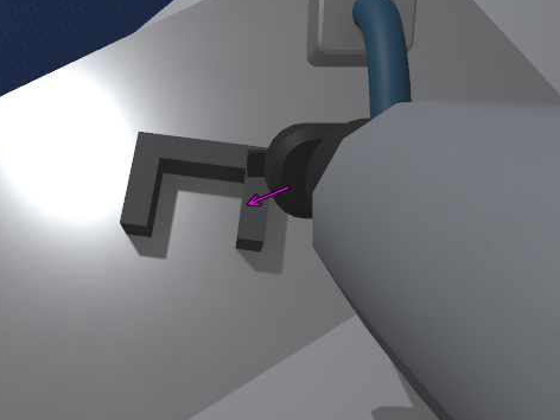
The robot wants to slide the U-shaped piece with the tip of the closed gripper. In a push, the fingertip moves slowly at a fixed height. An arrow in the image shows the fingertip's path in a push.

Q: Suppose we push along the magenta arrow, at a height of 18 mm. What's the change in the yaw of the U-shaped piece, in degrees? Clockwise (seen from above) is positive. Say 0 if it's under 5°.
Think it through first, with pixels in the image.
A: The push goes from (288, 187) to (249, 203).
In the image, it goes mostly left.
The center of mass is at (201, 181).
The push's line passes below the center of mass.
Pushing left, below the center of mass, turns it clockwise.
Answer: 10
